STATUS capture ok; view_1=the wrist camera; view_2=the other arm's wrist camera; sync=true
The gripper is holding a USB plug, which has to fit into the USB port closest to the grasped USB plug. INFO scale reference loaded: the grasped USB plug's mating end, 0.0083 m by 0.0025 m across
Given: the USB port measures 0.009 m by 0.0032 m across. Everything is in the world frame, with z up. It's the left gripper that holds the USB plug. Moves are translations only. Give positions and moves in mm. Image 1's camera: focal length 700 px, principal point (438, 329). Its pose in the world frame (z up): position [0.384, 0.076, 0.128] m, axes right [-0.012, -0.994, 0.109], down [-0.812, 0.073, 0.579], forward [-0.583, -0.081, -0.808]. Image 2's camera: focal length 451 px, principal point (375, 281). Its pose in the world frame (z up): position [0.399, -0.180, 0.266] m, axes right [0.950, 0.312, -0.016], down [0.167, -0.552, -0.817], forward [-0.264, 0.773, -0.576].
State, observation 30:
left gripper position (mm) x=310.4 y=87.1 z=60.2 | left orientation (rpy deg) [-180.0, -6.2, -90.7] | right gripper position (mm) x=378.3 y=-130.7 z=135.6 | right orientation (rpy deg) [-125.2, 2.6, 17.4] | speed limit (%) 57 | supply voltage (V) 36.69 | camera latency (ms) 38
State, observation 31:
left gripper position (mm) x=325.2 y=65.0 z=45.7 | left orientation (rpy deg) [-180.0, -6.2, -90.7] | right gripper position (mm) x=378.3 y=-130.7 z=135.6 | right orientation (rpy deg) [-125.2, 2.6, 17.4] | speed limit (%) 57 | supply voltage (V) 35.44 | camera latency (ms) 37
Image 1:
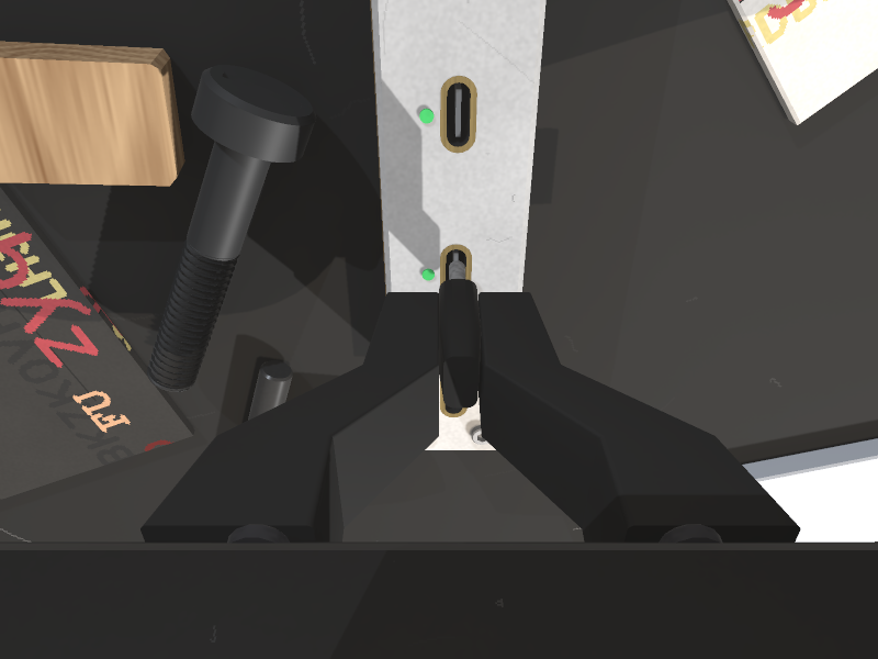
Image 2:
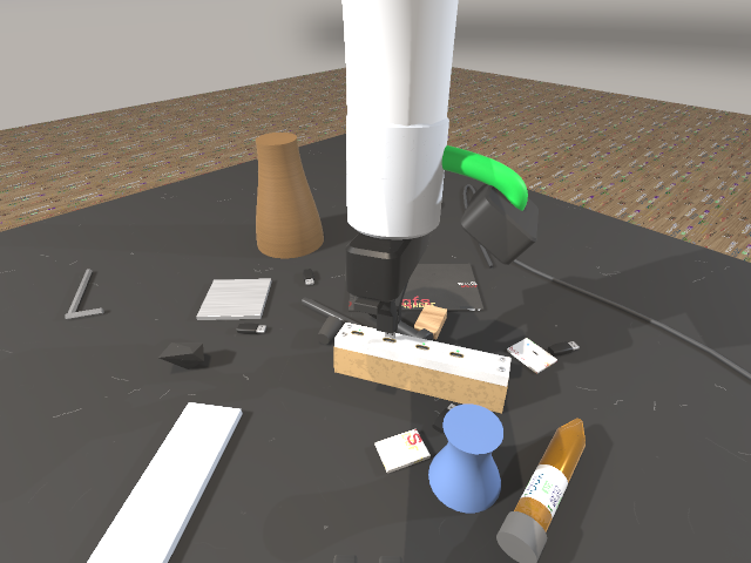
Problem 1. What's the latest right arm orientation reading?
[-125.2, 2.6, 17.4]
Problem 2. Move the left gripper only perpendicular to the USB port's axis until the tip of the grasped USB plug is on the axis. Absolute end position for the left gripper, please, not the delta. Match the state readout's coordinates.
x=324.9 y=65.0 z=45.7
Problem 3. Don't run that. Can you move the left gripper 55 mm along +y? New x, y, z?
x=325.2 y=120.0 z=45.7
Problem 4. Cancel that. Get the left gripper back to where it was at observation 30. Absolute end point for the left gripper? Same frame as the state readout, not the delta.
x=310.4 y=87.1 z=60.2
